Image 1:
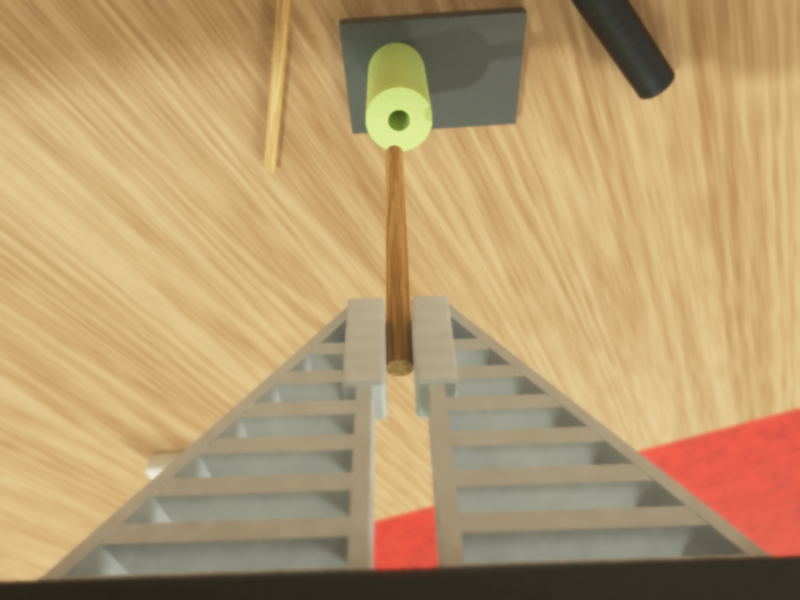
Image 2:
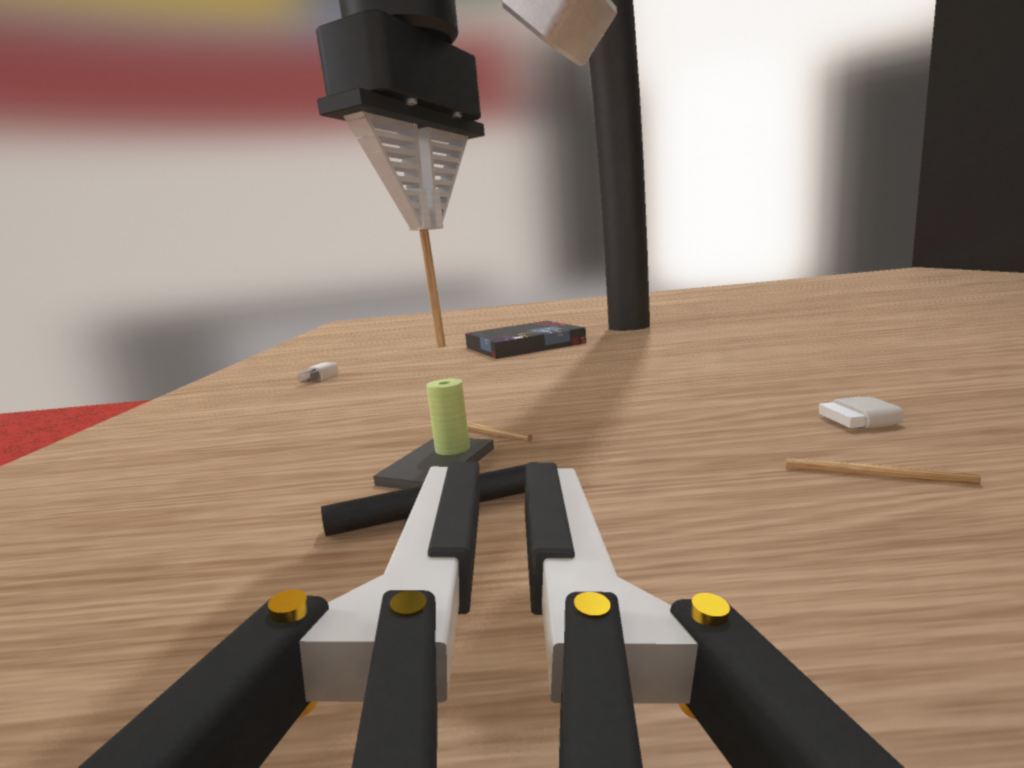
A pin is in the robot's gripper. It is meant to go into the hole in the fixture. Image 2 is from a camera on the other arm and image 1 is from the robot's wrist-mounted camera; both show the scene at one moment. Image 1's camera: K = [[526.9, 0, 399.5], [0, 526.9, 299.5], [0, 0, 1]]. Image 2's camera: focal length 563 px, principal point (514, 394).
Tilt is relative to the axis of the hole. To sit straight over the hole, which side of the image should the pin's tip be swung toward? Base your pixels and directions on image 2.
Left
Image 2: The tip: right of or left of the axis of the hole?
Right
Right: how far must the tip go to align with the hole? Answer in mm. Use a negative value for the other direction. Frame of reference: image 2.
-0.8
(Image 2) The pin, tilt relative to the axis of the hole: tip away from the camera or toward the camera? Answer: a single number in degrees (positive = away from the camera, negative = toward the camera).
-1
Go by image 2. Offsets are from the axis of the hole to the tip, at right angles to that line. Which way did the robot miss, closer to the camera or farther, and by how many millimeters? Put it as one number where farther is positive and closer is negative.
+1.3 mm
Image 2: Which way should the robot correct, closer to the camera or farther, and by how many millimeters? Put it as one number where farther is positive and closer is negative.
-1.3 mm
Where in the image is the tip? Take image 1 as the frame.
(394, 153)
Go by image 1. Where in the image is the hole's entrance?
(399, 120)
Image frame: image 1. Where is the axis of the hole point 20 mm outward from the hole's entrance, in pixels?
(400, 158)
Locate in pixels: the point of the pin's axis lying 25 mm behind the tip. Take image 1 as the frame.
(395, 216)
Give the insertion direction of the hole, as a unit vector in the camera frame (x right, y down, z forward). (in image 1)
[-0.02, -0.69, 0.73]
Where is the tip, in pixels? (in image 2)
(441, 347)
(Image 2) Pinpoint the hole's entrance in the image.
(444, 383)
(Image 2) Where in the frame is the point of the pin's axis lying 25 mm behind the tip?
(433, 294)
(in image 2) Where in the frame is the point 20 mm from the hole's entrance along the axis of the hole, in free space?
(439, 342)
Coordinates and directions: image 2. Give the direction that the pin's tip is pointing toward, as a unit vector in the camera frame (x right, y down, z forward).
[0.12, 0.96, 0.24]
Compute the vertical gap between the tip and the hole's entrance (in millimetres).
17.4
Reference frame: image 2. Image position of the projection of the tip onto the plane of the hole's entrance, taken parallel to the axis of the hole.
(445, 382)
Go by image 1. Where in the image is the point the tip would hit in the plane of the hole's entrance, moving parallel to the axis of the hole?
(393, 121)
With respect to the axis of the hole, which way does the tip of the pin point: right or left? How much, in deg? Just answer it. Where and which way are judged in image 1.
0°
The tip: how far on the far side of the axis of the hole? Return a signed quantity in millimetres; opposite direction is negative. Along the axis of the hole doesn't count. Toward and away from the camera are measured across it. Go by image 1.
0.1
